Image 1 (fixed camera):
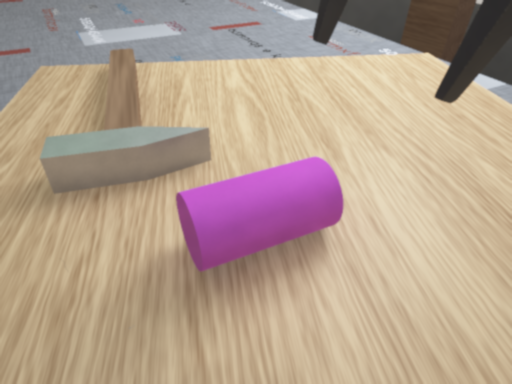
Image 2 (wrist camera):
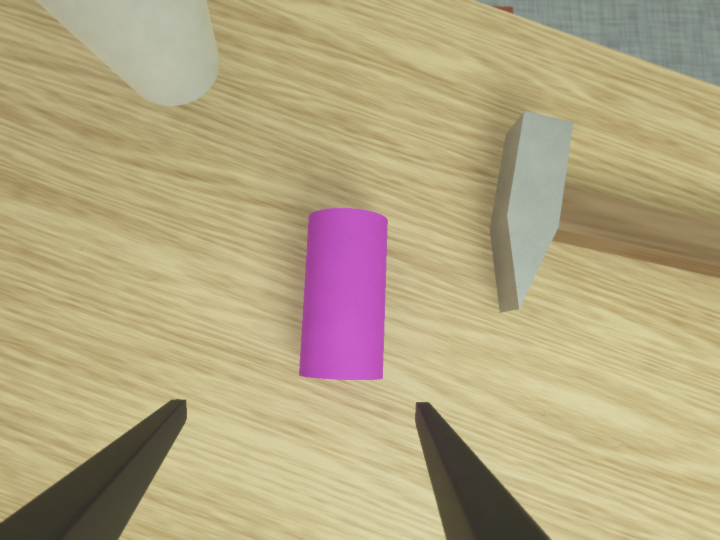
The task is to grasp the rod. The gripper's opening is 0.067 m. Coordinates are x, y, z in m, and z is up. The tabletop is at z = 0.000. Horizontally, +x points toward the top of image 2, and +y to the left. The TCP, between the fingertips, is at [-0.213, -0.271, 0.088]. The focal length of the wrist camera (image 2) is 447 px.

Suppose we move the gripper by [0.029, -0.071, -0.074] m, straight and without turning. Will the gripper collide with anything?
Yes
